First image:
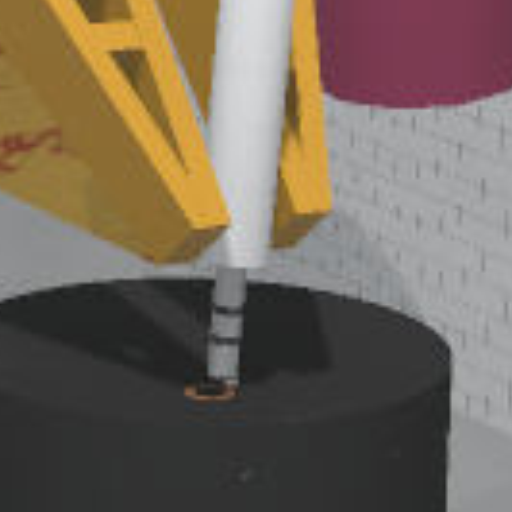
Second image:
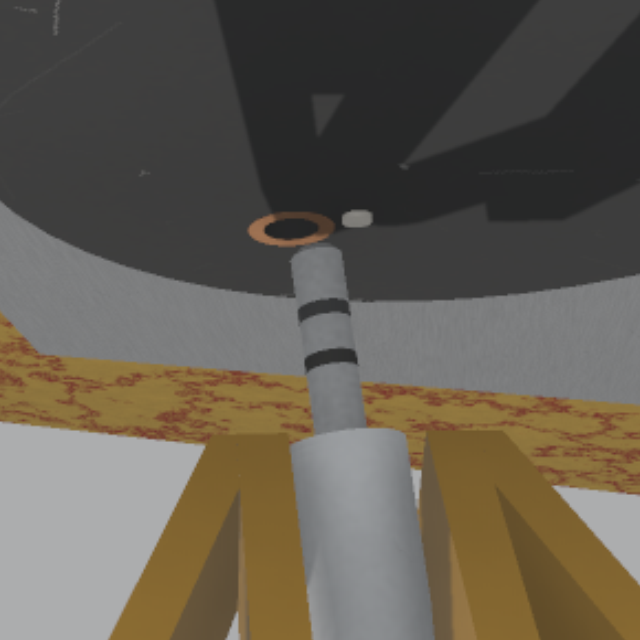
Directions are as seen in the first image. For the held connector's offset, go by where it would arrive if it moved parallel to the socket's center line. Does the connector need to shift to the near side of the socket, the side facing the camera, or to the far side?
near
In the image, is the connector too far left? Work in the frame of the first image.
No
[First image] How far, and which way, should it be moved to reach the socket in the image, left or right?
1 mm left
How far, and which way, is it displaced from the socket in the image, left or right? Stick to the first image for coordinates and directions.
1 mm right
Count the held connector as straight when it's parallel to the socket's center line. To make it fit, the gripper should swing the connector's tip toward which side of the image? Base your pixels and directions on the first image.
Right
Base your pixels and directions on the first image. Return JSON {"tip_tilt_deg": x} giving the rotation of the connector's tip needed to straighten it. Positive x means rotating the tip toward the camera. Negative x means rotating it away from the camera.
{"tip_tilt_deg": -4}
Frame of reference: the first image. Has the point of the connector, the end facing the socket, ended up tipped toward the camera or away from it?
Toward the camera
